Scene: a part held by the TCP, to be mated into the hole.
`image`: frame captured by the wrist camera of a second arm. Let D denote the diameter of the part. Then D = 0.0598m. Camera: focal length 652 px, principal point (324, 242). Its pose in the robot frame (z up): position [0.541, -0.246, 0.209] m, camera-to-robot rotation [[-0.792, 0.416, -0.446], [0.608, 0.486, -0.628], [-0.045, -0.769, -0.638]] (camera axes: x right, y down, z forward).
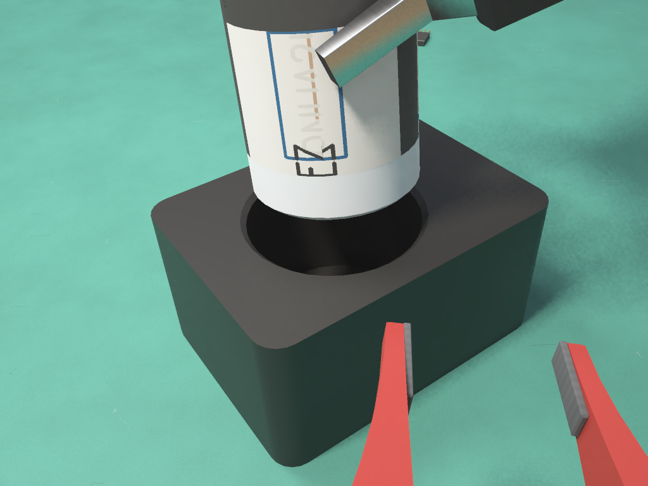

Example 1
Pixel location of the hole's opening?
(333, 212)

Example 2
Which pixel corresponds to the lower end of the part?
(336, 178)

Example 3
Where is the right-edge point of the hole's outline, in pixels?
(421, 208)

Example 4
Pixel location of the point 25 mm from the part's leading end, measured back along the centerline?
(329, 113)

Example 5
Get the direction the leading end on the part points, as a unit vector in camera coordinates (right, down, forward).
[0.10, 0.83, 0.55]

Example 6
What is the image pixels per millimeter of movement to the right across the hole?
2.7

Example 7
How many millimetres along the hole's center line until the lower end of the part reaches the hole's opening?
13.0 mm

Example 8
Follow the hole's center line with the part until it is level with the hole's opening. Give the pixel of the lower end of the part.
(337, 207)

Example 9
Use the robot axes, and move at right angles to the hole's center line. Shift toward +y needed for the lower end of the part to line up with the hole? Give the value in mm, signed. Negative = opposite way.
1.4

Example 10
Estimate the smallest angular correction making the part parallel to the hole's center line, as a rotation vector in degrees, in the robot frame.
[-7, 1, 0]

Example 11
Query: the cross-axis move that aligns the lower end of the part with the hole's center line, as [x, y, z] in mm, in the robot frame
[2.8, 1.4, 0.0]

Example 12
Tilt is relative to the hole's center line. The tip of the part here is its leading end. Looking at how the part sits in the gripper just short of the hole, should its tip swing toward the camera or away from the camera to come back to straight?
Its tip should swing 6° away from the camera.

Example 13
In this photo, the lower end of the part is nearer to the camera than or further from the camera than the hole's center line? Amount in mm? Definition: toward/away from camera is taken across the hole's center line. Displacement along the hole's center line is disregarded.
2.8 mm further

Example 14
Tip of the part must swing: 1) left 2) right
1

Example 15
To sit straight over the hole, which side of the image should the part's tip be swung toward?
Left
